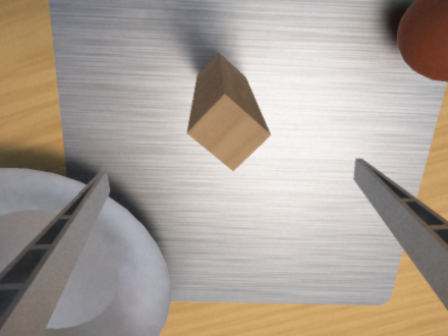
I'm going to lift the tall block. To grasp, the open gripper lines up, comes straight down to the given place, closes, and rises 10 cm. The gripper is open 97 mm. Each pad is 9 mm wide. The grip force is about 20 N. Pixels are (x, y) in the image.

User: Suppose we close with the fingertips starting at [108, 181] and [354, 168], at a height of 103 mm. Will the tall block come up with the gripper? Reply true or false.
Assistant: false
